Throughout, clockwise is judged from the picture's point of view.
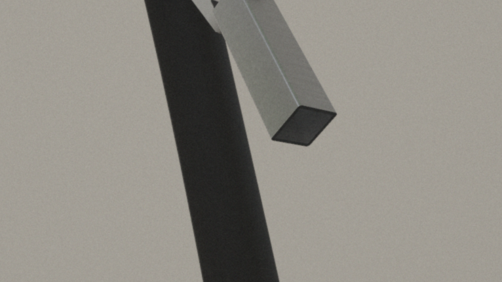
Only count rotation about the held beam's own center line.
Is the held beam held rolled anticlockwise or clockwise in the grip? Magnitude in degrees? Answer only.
5° anticlockwise
